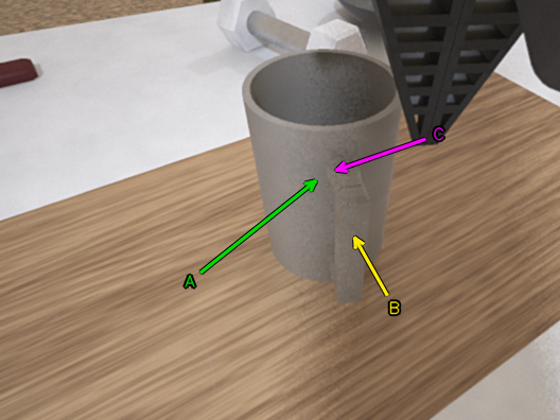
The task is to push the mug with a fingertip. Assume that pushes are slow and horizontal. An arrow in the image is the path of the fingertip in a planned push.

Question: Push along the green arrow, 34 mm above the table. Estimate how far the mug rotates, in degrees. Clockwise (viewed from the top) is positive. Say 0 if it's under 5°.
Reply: 41
